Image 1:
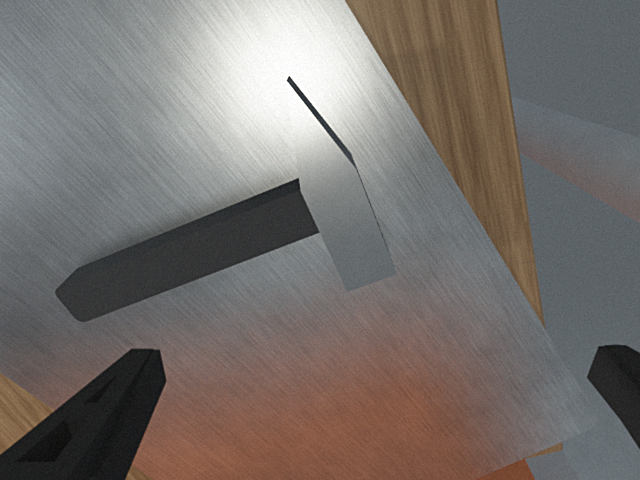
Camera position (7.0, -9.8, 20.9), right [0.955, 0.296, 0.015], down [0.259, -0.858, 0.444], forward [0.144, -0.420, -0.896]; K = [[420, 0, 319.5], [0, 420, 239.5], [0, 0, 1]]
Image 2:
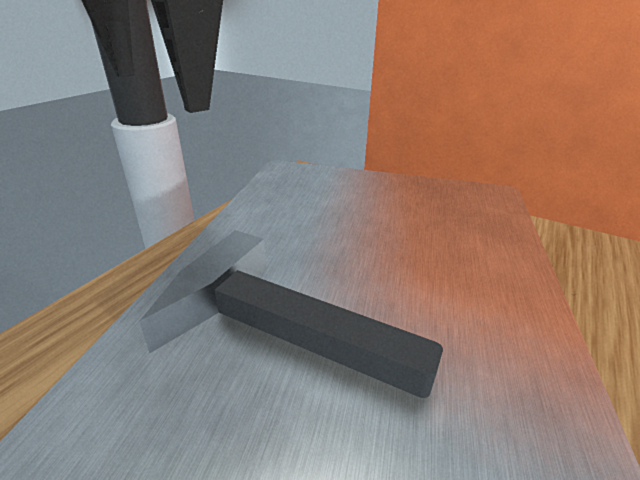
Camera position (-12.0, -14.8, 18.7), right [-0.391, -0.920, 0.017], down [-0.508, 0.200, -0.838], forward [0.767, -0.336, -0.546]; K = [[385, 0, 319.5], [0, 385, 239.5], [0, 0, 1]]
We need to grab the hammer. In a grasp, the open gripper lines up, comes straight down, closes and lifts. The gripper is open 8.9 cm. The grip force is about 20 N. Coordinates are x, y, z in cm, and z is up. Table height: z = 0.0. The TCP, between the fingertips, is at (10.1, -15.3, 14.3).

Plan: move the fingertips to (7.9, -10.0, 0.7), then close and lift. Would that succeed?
No
